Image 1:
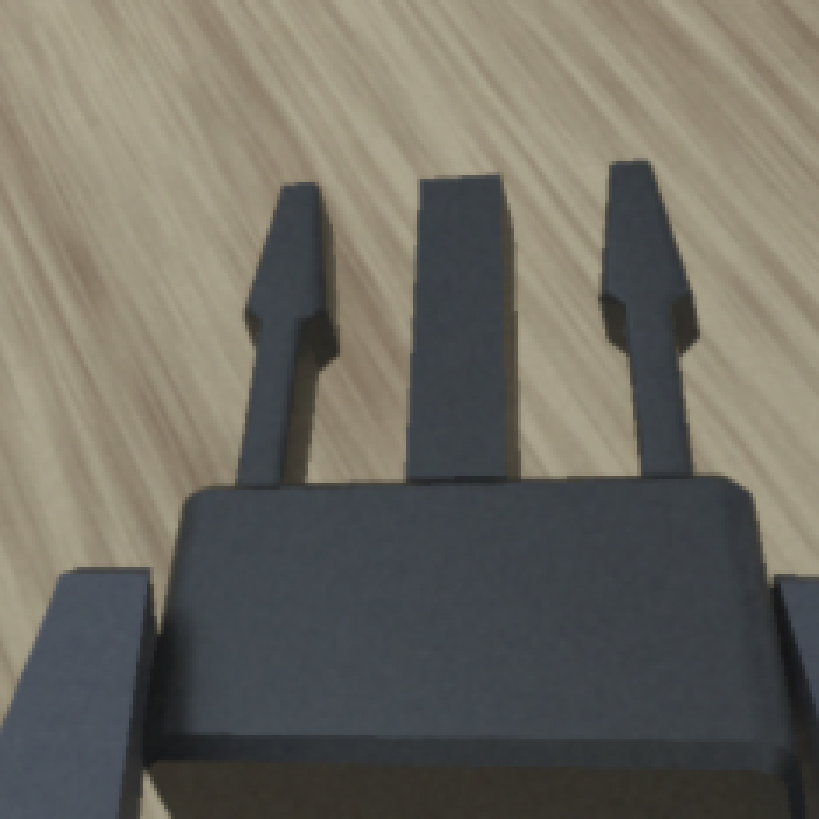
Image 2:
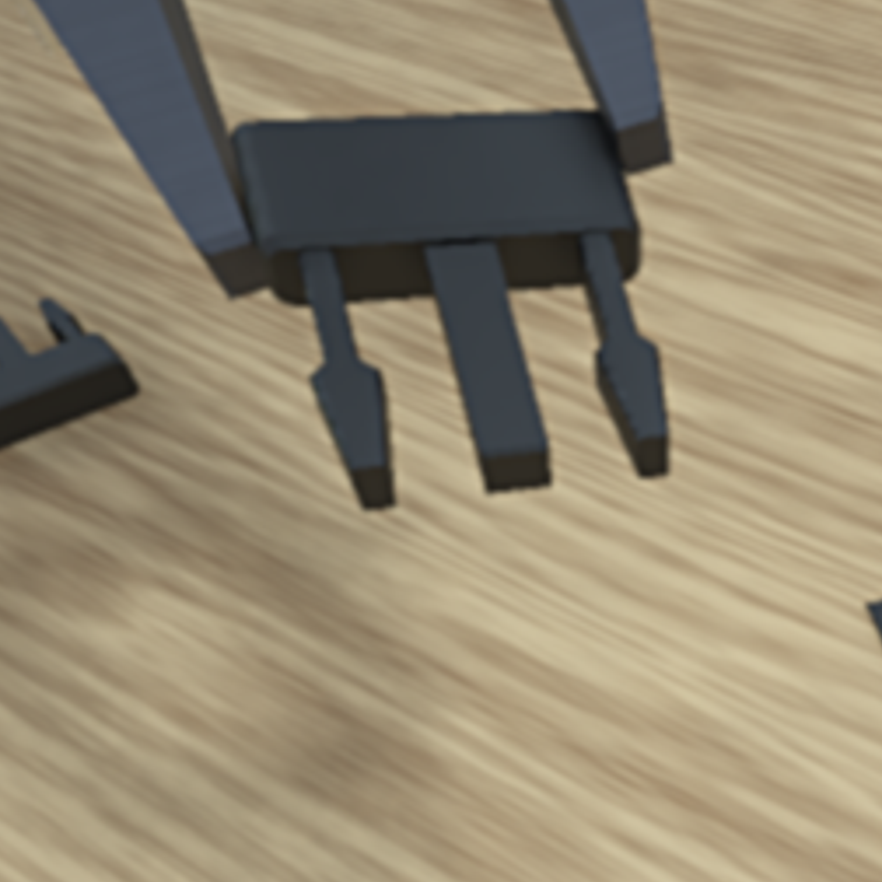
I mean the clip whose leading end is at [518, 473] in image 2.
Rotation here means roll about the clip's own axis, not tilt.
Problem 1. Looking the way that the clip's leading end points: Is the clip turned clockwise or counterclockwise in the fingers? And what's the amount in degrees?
12 degrees counterclockwise

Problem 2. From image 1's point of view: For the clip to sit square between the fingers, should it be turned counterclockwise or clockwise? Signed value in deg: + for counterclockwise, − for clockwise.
-12
